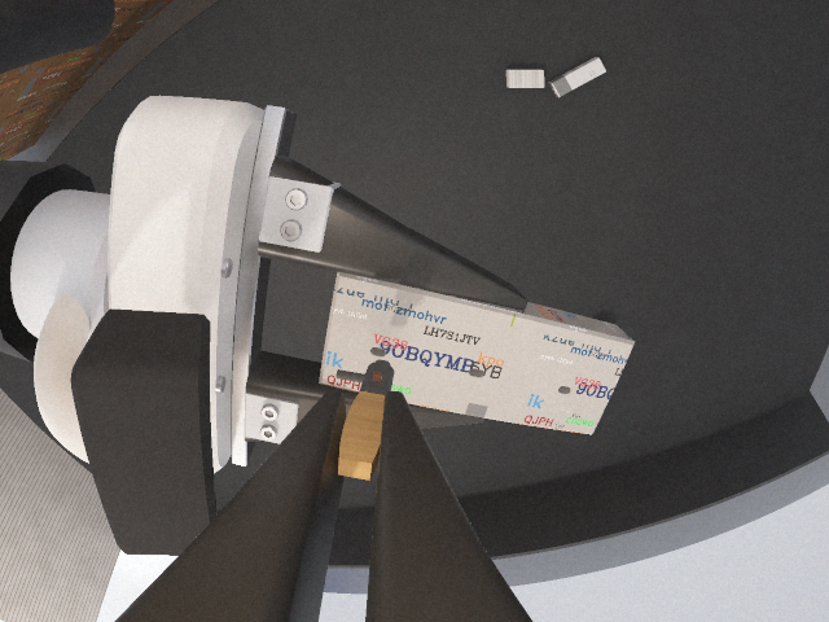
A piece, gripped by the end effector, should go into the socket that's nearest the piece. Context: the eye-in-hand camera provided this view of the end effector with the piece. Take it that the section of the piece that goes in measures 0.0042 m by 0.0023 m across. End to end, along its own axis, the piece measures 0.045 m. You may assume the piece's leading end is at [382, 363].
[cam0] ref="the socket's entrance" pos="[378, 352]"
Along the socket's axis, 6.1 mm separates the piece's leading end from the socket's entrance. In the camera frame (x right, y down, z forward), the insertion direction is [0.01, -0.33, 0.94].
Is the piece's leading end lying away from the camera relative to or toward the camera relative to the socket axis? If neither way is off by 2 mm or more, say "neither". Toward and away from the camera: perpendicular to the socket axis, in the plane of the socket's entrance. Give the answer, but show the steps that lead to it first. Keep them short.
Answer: Leading end at [382, 363], socket at [378, 352]
Gap along the axis ≈ 6.1 mm
Pushed straight in, it lands at [384, 354]
Its miss has a component of 0.9 px away from the camera
Scale that way ≈ 3.13 px/mm
Offset = 0.9 / 3.13 = 0.3 mm
=> neither

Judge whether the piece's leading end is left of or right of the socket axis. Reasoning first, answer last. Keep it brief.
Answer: Leading end at [382, 363], socket at [378, 352]
Gap along the axis ≈ 6.1 mm
Pushed straight in, it lands at [384, 354]
Its miss has a component of 6.6 px right
Scale that way ≈ 3.48 px/mm
Offset = 6.6 / 3.48 = 1.9 mm
=> right

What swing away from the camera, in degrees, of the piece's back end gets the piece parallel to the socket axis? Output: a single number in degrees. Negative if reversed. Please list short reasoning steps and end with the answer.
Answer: If it were straight, the piece would be seen about 27° from end-on
It's seen about 26° from end-on
Its back end leans 27 - 26 = 1° toward the camera, so its leading end points away from the camera
=> +1

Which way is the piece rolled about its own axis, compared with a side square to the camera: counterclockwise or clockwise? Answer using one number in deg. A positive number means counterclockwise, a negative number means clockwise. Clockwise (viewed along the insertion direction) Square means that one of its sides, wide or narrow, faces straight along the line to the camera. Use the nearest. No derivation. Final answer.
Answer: +7

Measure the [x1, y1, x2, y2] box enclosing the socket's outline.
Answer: [370, 347, 385, 356]

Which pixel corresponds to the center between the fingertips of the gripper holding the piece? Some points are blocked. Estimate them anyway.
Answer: [366, 421]

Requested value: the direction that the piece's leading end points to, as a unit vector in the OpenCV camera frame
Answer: [0.04, -0.30, 0.95]

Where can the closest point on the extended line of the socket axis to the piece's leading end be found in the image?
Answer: [376, 361]
